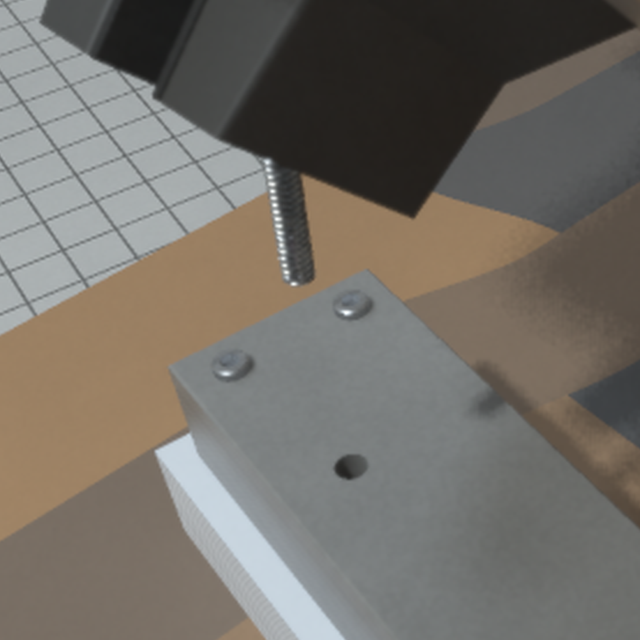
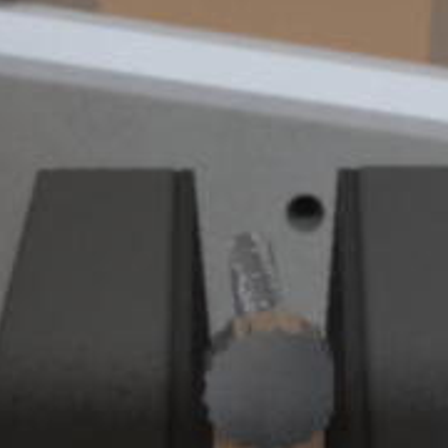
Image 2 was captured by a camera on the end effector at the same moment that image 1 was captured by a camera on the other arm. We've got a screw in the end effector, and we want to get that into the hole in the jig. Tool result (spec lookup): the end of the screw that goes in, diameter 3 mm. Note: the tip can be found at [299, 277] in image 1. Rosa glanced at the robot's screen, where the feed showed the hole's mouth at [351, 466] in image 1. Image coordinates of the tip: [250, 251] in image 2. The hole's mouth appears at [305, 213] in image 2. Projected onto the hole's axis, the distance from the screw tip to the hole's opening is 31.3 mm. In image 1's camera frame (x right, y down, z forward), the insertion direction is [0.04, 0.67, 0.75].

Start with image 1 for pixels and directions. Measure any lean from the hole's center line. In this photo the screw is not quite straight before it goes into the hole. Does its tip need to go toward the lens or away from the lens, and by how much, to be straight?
Away from the lens, 5°
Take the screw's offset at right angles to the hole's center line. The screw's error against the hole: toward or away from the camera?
Toward
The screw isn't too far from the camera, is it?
No, it isn't.
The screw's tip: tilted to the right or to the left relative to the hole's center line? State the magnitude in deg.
left, 3°
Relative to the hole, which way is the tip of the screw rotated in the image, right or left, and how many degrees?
Left, 3 degrees
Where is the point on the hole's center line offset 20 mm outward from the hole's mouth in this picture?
[319, 325]
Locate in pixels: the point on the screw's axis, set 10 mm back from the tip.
[282, 173]
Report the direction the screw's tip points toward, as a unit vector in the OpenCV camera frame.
[0.00, 0.74, 0.67]
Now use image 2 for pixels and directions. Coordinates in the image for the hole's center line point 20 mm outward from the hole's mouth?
[315, 266]
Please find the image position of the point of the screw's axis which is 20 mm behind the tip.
[269, 373]
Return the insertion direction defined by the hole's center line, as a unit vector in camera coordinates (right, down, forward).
[-0.02, -0.37, 0.93]
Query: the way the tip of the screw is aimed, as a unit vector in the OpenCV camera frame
[-0.07, -0.46, 0.89]
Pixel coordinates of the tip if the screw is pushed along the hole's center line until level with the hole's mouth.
[249, 170]
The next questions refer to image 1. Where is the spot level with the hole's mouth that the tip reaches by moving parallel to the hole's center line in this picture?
[353, 513]
